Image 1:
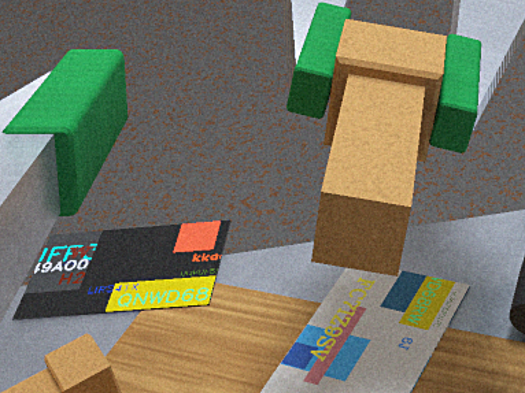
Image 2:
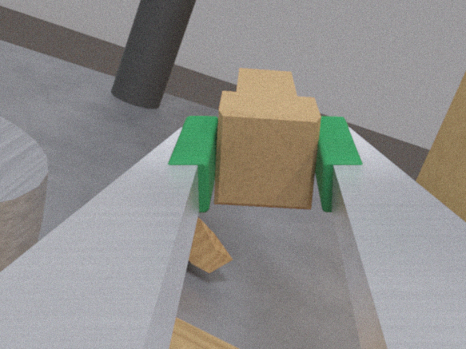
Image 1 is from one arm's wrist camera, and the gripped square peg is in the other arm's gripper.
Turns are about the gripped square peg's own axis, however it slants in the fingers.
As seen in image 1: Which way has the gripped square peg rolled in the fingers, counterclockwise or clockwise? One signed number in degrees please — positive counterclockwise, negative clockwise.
4
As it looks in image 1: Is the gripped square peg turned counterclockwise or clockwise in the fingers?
Counterclockwise
